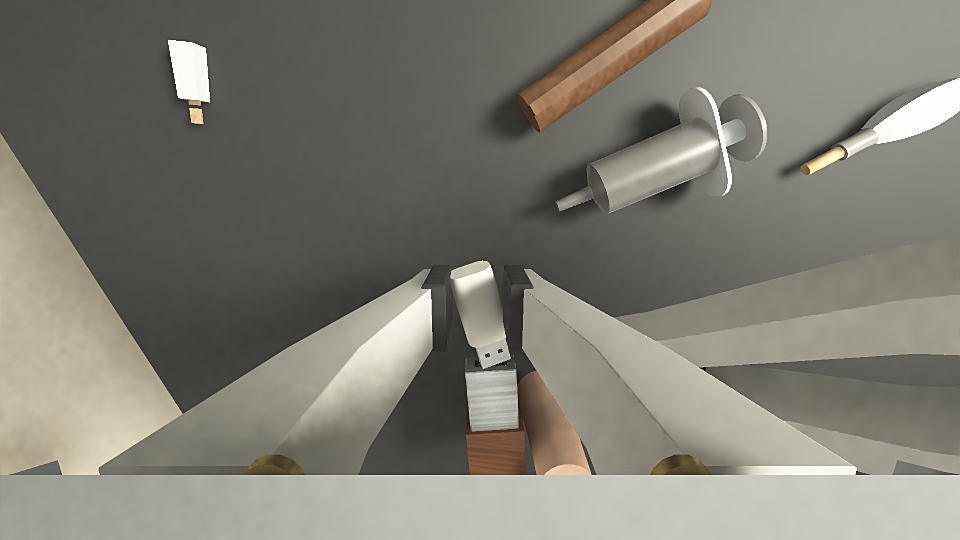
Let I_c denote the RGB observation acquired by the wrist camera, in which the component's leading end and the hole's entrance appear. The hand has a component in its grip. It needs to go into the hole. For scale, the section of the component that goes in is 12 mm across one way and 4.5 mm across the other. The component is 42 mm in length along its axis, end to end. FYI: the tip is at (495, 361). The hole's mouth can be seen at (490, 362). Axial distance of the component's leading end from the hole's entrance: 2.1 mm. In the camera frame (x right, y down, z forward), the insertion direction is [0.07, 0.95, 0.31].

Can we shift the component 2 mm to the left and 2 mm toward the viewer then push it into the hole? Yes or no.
No. That move goes the wrong way. Swing the component's rear end 9.9° to the right and 8.7° away from the viewer, pivoting on its tip. Turn it 12.5° clockwise, as seen from its rear end. Shift the component 2 mm to the left and 2 mm away from the viewer. Then guide it straight in.
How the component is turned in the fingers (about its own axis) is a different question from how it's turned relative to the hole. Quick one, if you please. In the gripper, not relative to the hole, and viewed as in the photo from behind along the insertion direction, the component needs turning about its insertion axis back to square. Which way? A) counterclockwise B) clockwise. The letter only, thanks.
B
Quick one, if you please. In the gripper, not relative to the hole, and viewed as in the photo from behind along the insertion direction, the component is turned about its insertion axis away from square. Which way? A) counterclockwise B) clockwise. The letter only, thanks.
A
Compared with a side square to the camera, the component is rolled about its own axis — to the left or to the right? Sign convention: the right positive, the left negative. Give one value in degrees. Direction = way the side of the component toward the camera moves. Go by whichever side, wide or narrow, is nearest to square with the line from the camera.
6.2
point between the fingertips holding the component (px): (477, 292)
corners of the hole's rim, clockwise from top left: (475, 360), (504, 358), (505, 365), (475, 367)
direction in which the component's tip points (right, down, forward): [0.24, 0.87, 0.44]
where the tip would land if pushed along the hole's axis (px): (495, 365)
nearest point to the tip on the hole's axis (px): (489, 358)
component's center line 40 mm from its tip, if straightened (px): (489, 265)
